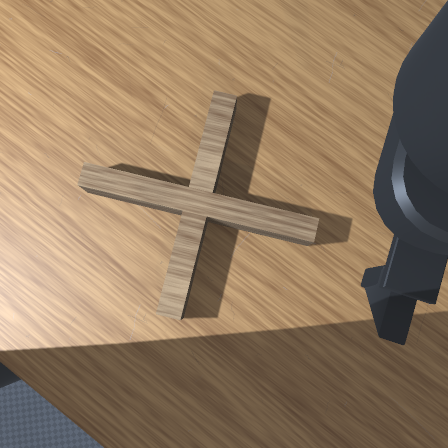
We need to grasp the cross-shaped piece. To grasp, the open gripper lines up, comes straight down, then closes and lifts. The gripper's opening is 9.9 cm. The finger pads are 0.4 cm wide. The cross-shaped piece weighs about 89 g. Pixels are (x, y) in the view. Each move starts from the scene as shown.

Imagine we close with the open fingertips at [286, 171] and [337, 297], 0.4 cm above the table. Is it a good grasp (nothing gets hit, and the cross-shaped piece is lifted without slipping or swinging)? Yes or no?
No

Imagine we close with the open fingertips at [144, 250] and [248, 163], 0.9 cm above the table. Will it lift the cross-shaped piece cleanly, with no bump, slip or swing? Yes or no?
Yes

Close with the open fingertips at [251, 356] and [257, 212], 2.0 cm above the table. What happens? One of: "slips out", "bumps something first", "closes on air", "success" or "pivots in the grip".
bumps something first

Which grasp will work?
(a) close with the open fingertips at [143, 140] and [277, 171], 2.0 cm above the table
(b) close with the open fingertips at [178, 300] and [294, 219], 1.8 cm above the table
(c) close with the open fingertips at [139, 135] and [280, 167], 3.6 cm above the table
(a)
